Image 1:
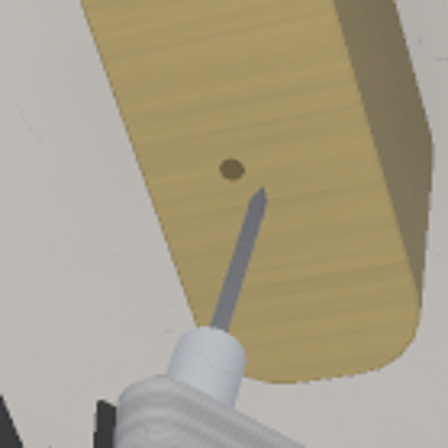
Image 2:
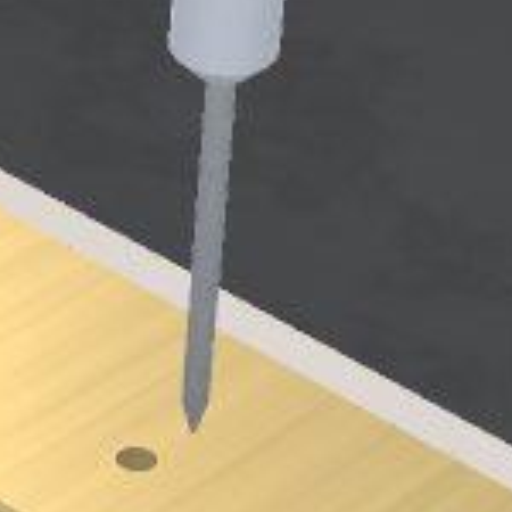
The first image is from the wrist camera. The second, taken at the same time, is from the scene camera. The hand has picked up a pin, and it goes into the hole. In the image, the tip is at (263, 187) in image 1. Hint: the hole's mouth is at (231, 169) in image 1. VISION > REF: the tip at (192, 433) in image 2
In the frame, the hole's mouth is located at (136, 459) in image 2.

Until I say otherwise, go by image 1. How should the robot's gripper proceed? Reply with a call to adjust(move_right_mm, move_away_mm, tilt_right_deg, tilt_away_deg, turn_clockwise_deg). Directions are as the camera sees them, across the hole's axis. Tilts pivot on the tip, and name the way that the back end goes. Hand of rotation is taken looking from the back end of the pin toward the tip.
adjust(-3.8, -0.1, 1, -2, 0)
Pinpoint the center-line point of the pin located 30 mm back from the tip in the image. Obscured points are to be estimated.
(210, 356)
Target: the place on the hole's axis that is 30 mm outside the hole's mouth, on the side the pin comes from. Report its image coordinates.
(182, 327)
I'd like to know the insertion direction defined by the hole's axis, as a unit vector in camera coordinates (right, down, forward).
[0.19, -0.44, 0.88]
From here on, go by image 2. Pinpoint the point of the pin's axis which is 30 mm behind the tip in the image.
(224, 45)
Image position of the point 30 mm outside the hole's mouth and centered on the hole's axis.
(165, 65)
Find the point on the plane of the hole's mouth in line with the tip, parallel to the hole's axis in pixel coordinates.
(190, 452)
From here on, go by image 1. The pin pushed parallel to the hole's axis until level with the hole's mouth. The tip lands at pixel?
(265, 180)
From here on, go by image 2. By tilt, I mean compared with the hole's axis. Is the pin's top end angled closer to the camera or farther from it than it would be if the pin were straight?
It's angled closer to the camera.
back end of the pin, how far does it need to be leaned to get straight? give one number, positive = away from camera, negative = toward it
+2°
